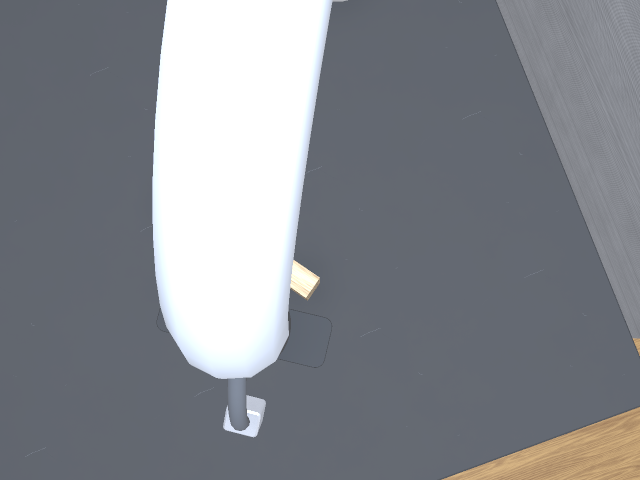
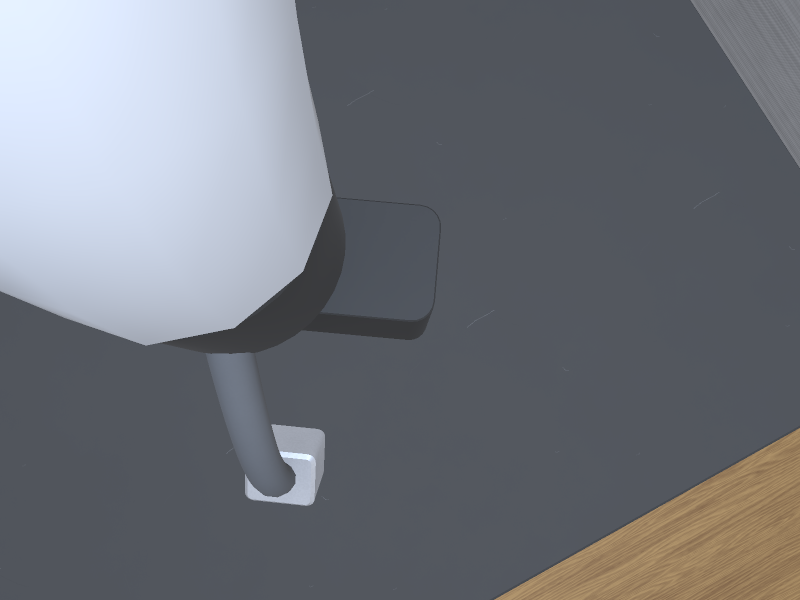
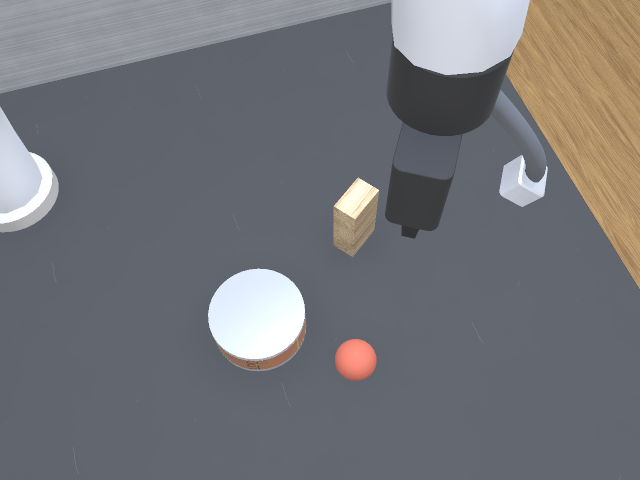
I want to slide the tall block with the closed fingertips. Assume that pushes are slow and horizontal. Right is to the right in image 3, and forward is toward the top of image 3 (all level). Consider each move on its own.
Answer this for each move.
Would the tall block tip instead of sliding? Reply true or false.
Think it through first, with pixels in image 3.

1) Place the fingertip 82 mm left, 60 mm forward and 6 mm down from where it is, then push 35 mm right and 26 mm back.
Center of mass: (355, 218)
Path: (315, 179) to (353, 202)
The push is 63 mm up, and the edge of the base is 12 mm past the center of mass.
Tipping takes table friction over about 0.2, and most tables have more.
Answer: true

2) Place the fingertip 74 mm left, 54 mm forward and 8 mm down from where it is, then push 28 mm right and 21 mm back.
Center of mass: (355, 218)
Path: (325, 185) to (356, 204)
The push is 61 mm up, and the edge of the base is 12 mm past the center of mass.
Tipping takes table friction over about 0.2, and most tables have more.
Answer: true
